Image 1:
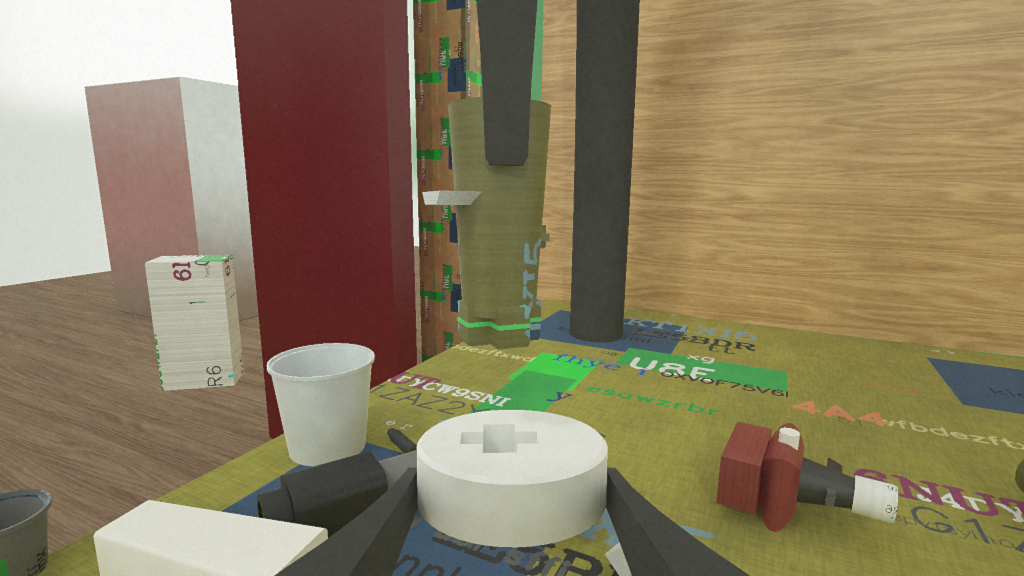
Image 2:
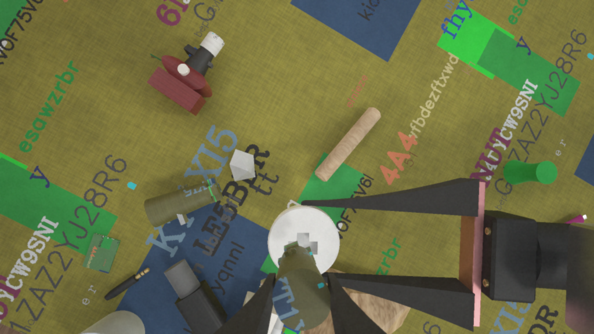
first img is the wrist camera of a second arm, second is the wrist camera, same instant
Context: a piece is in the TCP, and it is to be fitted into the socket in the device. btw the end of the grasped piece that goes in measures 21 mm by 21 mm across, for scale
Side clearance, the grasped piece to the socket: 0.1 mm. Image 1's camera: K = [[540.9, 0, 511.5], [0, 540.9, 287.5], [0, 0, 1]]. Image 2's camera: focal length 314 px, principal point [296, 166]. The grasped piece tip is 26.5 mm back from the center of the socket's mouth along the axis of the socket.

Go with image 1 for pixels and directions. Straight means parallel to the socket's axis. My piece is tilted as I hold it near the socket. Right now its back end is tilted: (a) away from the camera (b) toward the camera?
b
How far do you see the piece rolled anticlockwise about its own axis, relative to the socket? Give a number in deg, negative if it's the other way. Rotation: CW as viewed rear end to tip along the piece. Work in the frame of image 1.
+21
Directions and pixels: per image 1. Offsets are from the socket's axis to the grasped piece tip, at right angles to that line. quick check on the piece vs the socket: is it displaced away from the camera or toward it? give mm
away from the camera, 4.0 mm
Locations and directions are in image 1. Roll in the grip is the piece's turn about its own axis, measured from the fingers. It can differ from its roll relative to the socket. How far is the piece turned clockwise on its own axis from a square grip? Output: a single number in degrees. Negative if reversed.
-21
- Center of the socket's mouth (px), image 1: [499, 437]
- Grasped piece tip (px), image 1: [499, 339]
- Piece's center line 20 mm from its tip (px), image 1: [499, 267]
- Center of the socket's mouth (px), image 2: [302, 247]
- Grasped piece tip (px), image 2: [296, 258]
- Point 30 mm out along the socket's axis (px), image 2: [302, 260]
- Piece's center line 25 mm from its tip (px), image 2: [298, 271]
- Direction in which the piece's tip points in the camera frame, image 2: [-0.04, 0.01, 1.00]
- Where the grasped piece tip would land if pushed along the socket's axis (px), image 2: [297, 247]
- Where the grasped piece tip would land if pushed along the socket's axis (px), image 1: [499, 432]
